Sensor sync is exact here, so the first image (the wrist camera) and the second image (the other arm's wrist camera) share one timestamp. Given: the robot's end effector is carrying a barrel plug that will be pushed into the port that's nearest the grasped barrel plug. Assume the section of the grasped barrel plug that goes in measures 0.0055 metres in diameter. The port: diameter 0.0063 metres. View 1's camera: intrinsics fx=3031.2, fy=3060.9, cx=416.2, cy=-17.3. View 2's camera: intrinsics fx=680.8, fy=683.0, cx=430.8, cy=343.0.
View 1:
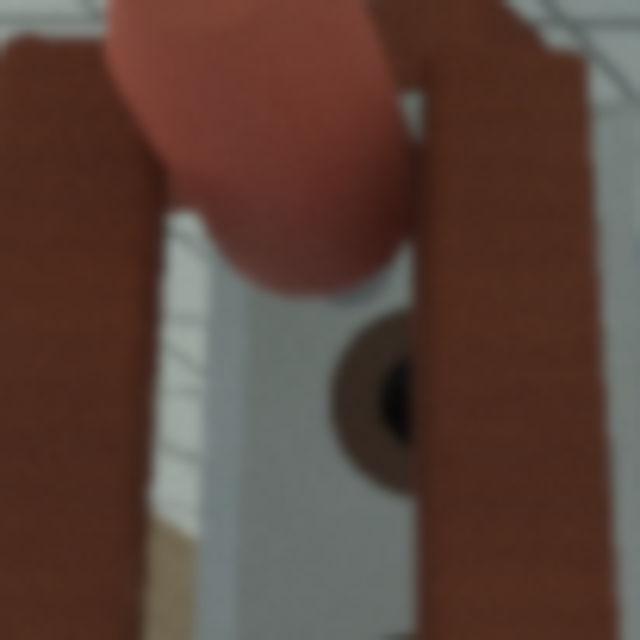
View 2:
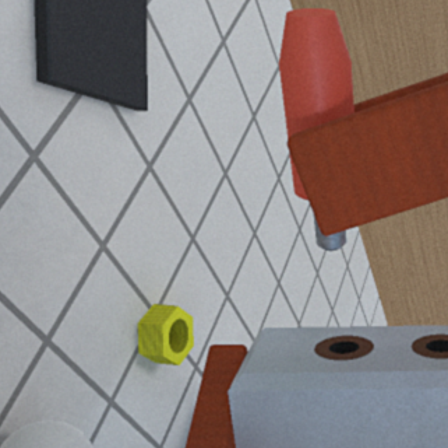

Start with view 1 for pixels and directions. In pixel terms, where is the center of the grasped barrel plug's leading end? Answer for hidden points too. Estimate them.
(349, 263)

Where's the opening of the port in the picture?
(429, 401)

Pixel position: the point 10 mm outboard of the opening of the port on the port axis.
(438, 349)

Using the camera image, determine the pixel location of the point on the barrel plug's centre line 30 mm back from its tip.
(239, 36)

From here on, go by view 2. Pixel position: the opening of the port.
(344, 347)

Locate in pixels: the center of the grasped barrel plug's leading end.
(331, 246)

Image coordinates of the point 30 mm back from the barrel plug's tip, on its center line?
(316, 74)

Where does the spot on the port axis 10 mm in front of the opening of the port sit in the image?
(341, 301)

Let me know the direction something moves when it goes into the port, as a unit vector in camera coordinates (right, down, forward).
[0.00, 0.91, 0.41]

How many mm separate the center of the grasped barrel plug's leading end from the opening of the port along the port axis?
23 mm

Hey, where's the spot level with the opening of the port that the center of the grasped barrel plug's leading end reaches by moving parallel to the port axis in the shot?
(339, 359)

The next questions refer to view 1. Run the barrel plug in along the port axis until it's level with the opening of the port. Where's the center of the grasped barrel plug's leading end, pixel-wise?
(339, 391)

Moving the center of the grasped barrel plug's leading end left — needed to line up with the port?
No

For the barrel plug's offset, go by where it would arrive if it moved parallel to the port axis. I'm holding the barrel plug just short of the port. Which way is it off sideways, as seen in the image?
Left.

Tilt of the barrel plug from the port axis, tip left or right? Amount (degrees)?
Right, 11°

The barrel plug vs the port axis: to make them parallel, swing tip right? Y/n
No
